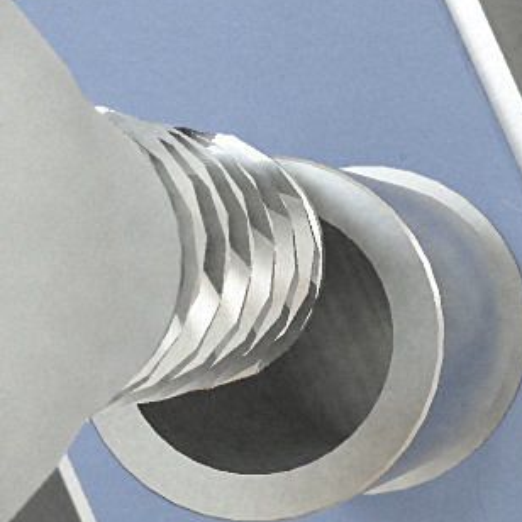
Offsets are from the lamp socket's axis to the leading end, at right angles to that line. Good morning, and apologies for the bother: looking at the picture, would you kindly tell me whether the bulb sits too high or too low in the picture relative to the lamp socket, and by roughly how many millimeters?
Too high, by 8.0 mm

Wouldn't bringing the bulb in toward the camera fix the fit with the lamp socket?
Yes

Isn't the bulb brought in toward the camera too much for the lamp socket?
No

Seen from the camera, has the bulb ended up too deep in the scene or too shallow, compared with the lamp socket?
Too deep

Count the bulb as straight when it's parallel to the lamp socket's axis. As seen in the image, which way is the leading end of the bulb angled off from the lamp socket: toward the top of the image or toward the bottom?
top
